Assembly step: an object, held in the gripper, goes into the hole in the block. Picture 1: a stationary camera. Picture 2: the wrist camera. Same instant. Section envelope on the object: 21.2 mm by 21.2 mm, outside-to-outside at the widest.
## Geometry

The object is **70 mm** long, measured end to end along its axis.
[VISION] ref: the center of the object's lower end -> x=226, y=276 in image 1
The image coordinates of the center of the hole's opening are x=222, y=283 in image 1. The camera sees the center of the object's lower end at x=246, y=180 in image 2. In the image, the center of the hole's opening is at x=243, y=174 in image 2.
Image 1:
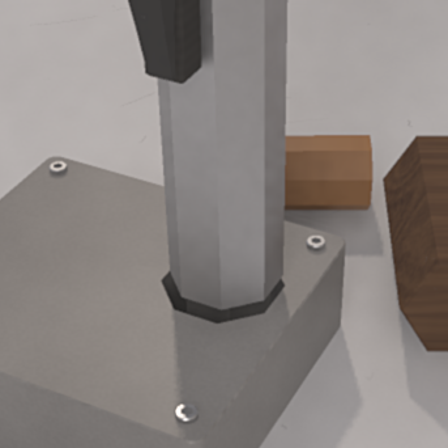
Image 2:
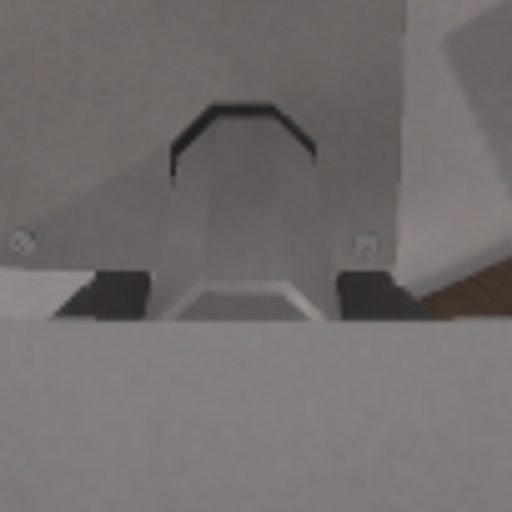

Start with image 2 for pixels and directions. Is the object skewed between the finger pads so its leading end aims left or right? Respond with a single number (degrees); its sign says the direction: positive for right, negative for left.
0
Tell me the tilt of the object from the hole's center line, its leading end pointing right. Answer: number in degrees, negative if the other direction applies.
0
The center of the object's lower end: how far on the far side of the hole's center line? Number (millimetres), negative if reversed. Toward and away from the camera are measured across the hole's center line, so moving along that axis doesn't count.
0.6
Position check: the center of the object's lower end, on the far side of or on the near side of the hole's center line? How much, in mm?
Far side, 0.6 mm
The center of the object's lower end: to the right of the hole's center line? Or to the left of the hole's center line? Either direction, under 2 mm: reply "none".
none
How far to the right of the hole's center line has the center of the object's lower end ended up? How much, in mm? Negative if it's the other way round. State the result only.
0.5
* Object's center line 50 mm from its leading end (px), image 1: x=220, y=50
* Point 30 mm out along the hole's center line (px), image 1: x=219, y=156
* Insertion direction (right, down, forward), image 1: [0.00, 0.76, 0.65]
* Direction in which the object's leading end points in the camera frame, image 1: [0.01, 0.76, 0.65]
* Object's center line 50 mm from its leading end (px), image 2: x=243, y=303
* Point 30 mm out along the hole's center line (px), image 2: x=242, y=238
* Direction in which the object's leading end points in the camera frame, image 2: [-0.01, -0.16, 0.99]
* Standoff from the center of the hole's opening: 1.5 mm
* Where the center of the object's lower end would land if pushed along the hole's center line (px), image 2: x=246, y=178
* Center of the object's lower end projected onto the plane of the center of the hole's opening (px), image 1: x=226, y=282
